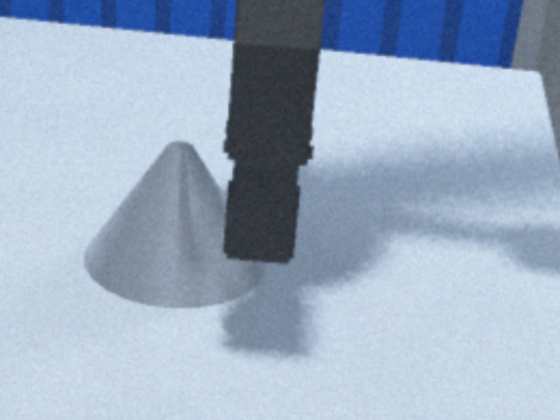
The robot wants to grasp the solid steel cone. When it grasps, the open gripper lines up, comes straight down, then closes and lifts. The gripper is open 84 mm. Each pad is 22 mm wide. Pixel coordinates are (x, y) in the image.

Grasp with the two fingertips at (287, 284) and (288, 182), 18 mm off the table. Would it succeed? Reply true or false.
false
